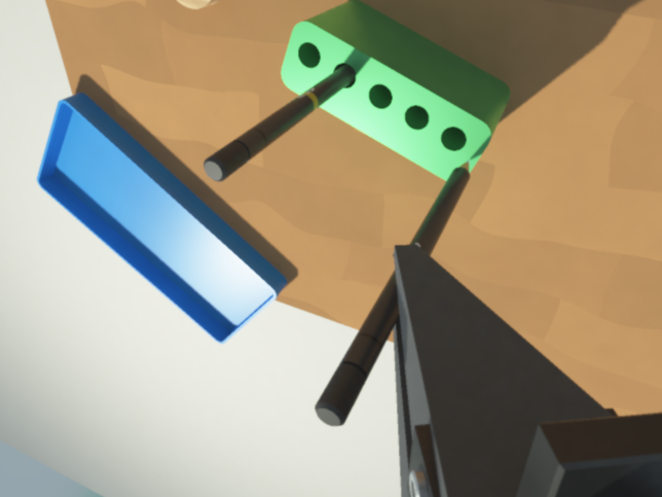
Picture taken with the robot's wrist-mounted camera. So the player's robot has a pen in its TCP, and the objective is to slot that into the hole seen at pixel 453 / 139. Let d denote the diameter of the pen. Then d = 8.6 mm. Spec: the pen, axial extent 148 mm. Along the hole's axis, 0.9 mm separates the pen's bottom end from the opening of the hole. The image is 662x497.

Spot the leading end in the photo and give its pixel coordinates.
(468, 160)

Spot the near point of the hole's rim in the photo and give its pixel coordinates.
(459, 128)

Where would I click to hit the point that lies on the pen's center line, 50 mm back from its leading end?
(439, 214)

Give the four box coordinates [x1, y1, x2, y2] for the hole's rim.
[440, 126, 466, 151]

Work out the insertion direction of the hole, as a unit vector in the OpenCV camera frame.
[0.38, -0.53, 0.76]

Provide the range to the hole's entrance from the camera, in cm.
23.7 cm

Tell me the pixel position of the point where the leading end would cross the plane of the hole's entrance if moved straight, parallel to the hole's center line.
(469, 160)

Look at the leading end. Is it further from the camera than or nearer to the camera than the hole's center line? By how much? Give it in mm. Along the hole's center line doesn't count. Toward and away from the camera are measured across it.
further, 6 mm

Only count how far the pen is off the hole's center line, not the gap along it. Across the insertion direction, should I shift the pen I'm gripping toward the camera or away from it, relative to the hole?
I should shift it toward the camera.

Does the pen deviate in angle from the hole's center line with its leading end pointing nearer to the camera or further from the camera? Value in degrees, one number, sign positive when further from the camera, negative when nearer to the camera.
-1.2

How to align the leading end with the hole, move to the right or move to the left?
left

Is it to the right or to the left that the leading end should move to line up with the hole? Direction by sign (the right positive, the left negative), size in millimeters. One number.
-11
